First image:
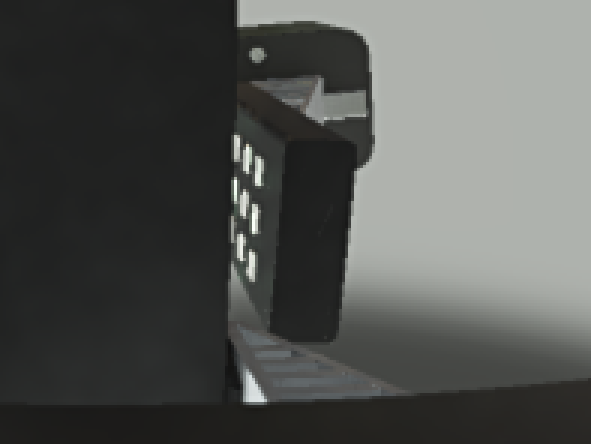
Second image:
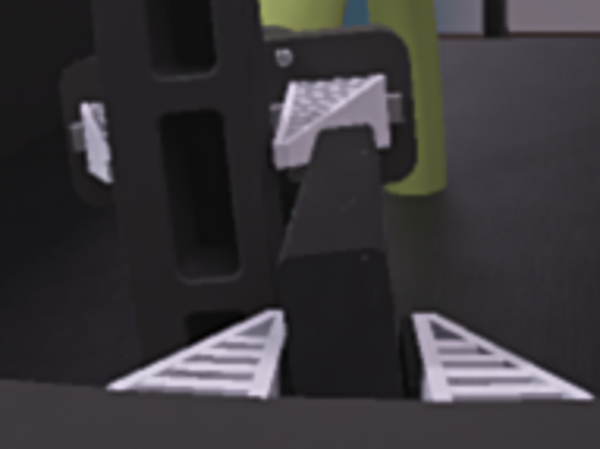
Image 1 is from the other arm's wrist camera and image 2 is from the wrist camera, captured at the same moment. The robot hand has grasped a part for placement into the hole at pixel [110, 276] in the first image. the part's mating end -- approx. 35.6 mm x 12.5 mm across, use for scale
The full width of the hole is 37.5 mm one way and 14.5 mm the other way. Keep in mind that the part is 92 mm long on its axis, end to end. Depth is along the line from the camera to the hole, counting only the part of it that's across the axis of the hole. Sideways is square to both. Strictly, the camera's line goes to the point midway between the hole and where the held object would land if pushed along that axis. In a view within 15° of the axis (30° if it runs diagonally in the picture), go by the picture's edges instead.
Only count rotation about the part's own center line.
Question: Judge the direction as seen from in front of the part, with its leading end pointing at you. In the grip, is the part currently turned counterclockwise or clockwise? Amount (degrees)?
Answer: Clockwise, 8°

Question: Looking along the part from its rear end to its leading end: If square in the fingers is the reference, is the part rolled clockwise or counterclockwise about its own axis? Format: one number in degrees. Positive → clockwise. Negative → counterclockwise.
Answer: -8

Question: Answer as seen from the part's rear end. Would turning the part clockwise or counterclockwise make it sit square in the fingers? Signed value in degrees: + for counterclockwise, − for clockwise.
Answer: -8
